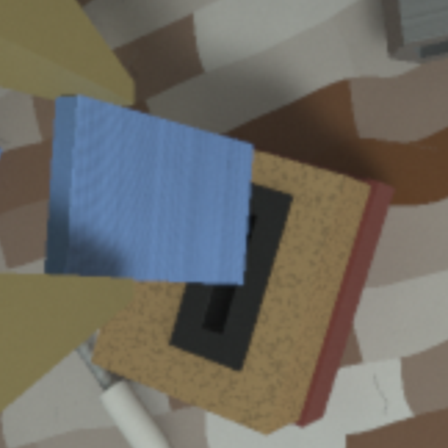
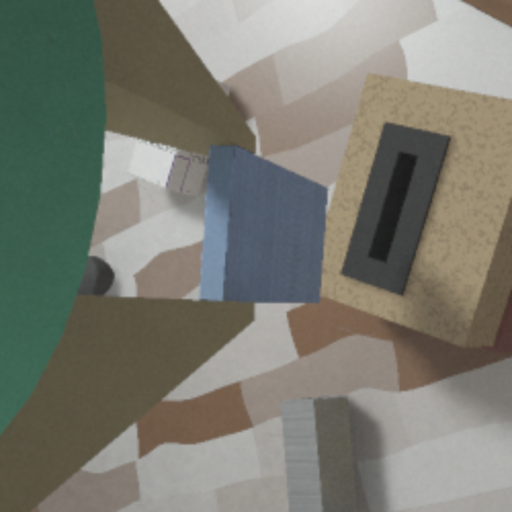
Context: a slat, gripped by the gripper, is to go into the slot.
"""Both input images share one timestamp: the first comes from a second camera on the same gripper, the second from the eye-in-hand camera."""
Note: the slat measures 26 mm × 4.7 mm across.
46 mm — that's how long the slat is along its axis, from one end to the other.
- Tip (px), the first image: (238, 214)
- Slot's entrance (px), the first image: (228, 272)
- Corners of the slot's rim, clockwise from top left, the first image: (235, 209), (256, 215), (221, 334), (201, 326)
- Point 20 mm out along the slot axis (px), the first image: (186, 271)
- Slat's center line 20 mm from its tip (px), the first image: (172, 203)
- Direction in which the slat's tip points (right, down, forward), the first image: [0.55, 0.02, 0.84]
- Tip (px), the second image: (314, 245)
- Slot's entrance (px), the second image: (392, 207)
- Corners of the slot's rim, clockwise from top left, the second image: (399, 152), (417, 156), (385, 262), (368, 257)
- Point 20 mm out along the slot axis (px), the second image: (352, 193)
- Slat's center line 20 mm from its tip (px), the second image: (279, 237)
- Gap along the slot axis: 19 mm
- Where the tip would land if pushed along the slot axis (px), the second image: (354, 253)
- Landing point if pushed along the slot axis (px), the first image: (273, 220)

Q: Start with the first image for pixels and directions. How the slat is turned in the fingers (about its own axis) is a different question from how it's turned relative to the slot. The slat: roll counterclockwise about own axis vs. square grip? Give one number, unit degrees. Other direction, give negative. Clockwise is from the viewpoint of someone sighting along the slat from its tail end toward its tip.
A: -5

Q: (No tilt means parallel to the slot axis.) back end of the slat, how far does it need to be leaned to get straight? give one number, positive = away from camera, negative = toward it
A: -11°

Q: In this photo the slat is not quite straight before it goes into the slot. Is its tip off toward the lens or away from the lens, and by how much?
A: Toward the lens, 11°

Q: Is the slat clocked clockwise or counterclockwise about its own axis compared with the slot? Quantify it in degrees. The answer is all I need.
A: Counterclockwise, 13°

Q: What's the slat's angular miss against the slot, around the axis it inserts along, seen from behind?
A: 13 degrees counterclockwise

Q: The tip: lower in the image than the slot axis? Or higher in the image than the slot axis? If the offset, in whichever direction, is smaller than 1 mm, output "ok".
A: Higher

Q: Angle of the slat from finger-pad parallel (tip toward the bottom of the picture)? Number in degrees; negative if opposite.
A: 1

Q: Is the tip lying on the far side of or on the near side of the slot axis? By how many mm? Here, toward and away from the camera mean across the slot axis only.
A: Near side, 9 mm
